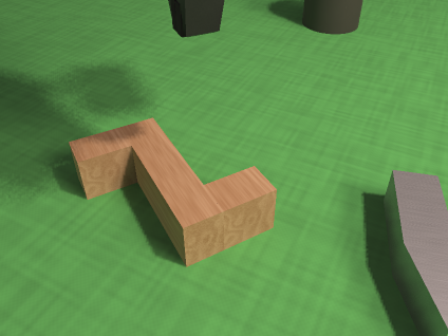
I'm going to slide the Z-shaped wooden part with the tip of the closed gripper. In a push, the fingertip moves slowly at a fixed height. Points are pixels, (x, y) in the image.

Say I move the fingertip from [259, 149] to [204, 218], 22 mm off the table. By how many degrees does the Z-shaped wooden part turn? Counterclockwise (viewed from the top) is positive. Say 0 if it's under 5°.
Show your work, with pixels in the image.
In the image, it goes mostly down.
The center of mass is at [167, 183]. Projected to the push's height, it's at [166, 176].
The push's line passes right of the center of mass.
Pushing down, right of the center of mass, turns it clockwise.
Answer: -30
